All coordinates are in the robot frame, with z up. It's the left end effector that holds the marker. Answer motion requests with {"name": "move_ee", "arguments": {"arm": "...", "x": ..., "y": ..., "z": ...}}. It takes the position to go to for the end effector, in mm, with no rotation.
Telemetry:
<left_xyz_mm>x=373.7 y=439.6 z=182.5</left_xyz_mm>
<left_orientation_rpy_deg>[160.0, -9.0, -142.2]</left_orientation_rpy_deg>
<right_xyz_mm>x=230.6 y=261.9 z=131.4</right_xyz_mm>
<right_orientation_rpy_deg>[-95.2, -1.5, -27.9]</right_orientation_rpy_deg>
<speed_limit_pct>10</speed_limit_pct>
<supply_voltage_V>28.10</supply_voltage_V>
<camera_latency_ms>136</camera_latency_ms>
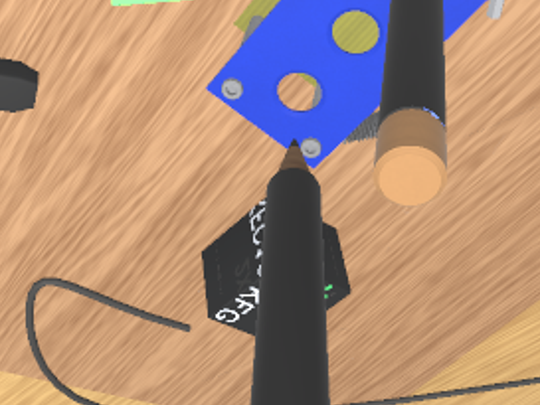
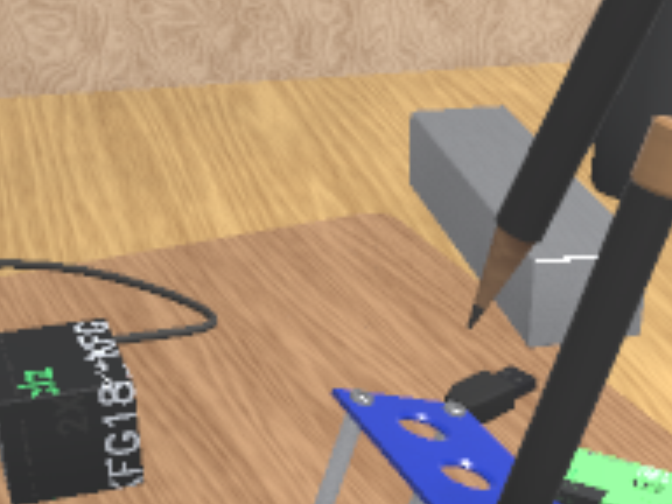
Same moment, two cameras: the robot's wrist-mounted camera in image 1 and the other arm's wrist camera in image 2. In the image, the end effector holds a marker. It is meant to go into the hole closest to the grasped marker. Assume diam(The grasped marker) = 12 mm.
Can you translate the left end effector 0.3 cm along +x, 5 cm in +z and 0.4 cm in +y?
{"name": "move_ee", "arguments": {"arm": "left", "x": 376.7, "y": 443.6, "z": 232.5}}

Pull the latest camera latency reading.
136 ms
